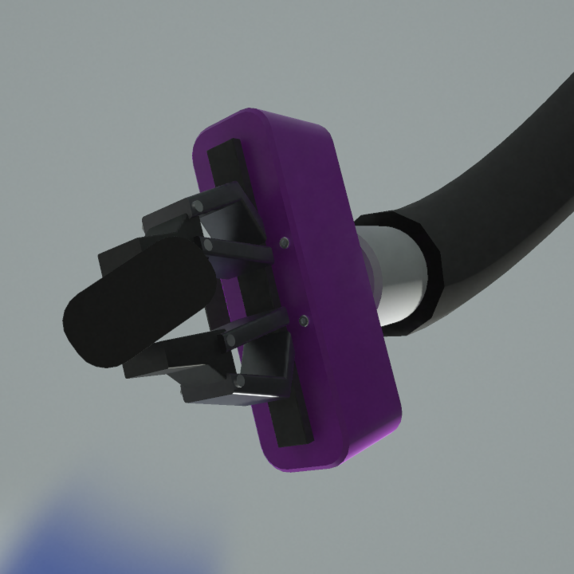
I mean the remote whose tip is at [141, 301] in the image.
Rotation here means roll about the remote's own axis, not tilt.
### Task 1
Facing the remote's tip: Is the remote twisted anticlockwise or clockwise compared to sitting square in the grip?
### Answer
Anticlockwise
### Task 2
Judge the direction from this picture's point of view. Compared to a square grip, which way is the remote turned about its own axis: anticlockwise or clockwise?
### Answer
Anticlockwise
